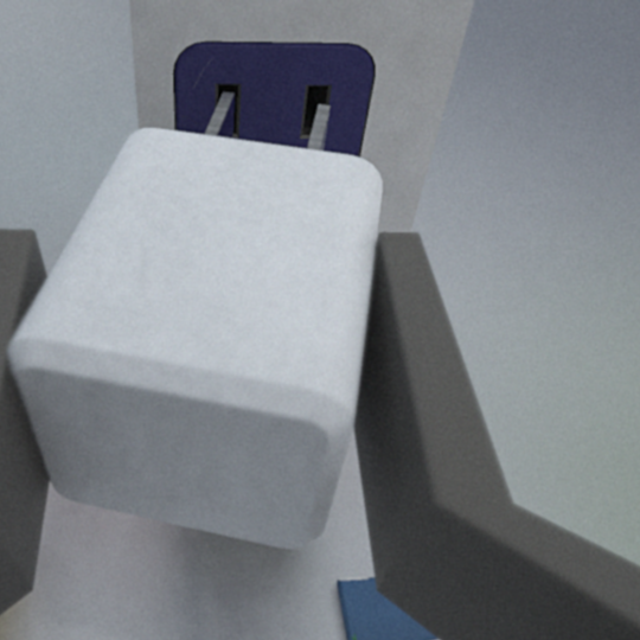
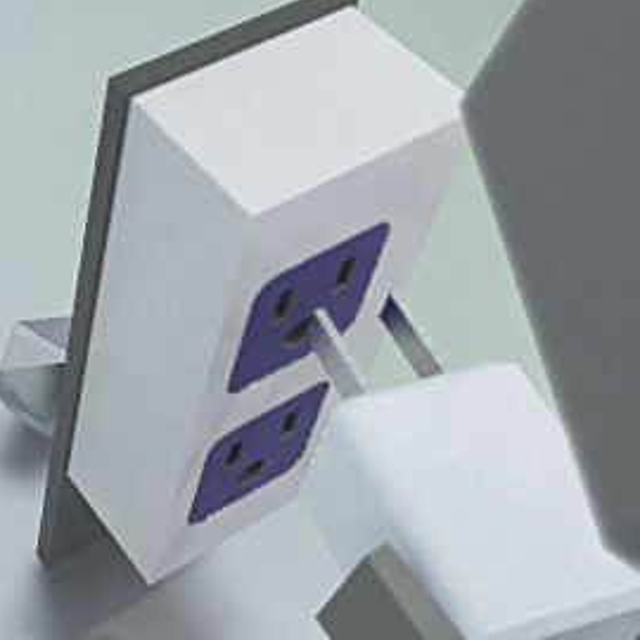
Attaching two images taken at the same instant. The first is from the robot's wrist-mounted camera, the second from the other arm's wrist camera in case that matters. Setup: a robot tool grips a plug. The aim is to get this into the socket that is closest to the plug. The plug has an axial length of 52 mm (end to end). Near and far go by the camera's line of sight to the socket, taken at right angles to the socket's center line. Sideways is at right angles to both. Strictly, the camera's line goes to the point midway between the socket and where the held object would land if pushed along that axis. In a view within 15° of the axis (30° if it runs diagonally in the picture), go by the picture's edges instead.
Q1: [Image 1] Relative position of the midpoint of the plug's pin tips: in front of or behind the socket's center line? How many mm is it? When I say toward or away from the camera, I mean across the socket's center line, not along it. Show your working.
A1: Image 1: tip at (272, 151), socket at (269, 143)
Image 2: tip at (341, 330), socket at (307, 310)
Let g be the gap along the axis, d the offset away from image 1's camera, and s the offset to the right in image 1
s ≈ 0.3 mm
In image 1 it looks 1.1 mm out along the axis: 0.52 g + 0.86 d = 1.1
In image 2 it looks 5.5 mm out along the axis: 0.93 g + 0.32 d + 0.16 s = 5.5
Solving: g = 6.8 mm, d = -2.9 mm
So: 2.9 mm in front
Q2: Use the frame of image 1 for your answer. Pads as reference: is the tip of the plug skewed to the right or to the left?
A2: Right
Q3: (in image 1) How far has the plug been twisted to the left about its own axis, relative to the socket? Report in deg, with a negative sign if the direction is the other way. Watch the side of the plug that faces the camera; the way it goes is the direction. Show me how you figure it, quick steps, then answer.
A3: Across its tip, its midline runs from (222, 144) to (322, 158)
Matched to the socket, that would run from (222, 144) to (322, 158)
So it's rolled about 0°
So: 0
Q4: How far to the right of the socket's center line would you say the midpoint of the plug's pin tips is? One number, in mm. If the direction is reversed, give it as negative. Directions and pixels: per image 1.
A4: +0.3
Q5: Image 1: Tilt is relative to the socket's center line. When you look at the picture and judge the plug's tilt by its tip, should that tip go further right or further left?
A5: The tip should go further left.
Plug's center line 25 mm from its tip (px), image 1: (234, 270)
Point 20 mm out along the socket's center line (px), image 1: (277, 225)
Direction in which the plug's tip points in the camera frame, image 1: [0.23, -0.73, 0.64]
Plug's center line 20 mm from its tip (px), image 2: (412, 442)
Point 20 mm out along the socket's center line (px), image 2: (401, 404)
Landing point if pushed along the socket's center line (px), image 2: (310, 299)
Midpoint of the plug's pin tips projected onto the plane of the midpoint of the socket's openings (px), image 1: (269, 127)
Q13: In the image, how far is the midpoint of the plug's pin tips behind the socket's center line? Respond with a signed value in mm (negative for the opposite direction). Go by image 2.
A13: -2.3
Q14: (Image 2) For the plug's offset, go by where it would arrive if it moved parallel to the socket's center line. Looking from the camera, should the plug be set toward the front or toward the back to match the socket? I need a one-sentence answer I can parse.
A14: It should be set toward the back.
